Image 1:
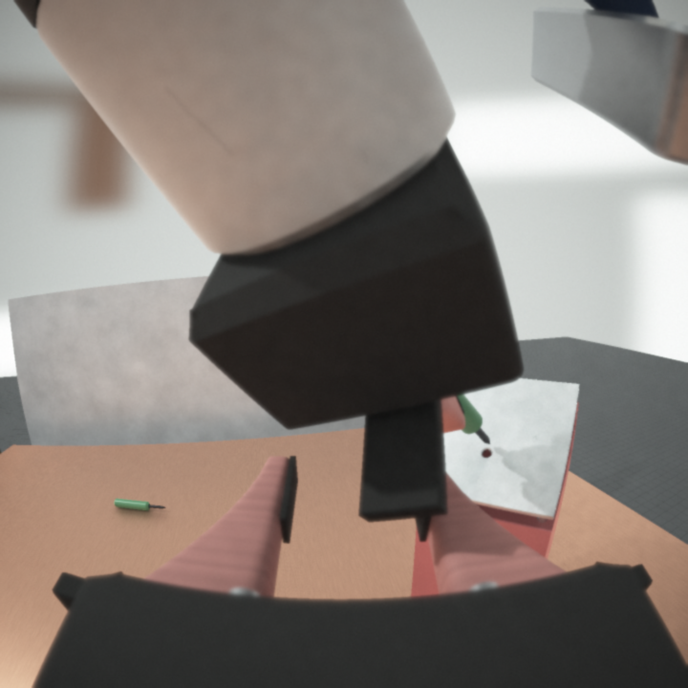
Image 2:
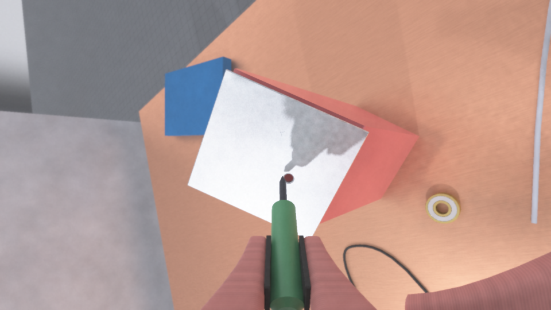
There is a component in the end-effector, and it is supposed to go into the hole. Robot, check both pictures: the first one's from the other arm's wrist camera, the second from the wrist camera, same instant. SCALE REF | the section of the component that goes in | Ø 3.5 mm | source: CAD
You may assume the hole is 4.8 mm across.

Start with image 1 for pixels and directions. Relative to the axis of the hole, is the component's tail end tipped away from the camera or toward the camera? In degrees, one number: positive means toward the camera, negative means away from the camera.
8
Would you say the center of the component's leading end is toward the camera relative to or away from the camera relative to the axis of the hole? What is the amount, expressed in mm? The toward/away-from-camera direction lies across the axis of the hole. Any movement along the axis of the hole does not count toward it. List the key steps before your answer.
Image 1: leading end at x=490, y=444, hole at x=486, y=452
Image 2: leading end at x=282, y=176, hole at x=288, y=178
Let g be the gap along the axis, d the offset away from image 1's camera, and s the offset to the right in image 1
s ≈ 2.2 mm
In image 1 it looks 3.8 mm out along the axis: 0.55 g + 0.83 d - 0.01 s = 3.8
In image 2 it looks -3.3 mm across the axis (right is positive): -0.96 d - 0.27 s = -3.3
Solving: g = 2.7 mm, d = 2.8 mm
Answer: away, 2.8 mm
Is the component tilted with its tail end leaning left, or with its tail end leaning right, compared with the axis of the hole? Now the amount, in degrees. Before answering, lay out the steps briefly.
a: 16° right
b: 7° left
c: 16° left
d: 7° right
Leading end at x=490, y=444
30 mm back along its center line: x=465, y=416
If it were straight, that would be at x=483, y=402
The difference has a component of 19.9 px left
At about 2.43 px/mm, that's 19.9 / 2.43 = 8.2 mm
Its tail end leans asin(8.2 / 30) = 16° that way, so its leading end points right
Answer: c
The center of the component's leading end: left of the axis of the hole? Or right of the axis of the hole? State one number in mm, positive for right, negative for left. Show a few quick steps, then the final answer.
Leading end at x=490, y=444, hole at x=486, y=452
Gap along the axis ≈ 2.6 mm
Pushed straight in, it lands at x=490, y=447
Its miss has a component of 4.6 px right
Scale that way ≈ 2.11 px/mm
Offset = 4.6 / 2.11 = 2.2 mm
Answer: 2.2
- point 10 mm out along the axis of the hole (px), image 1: x=484, y=440
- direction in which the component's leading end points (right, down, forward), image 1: [0.62, 0.56, 0.55]
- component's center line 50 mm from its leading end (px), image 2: x=285, y=260
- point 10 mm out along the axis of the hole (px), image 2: x=286, y=186
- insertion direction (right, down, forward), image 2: [0.15, -0.28, 0.95]
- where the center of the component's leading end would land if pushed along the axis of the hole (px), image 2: x=283, y=174
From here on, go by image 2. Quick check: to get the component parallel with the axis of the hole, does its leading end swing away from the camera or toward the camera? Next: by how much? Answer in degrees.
away, 13°
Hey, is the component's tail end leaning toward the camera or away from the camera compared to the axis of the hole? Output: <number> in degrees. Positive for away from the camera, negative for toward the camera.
13
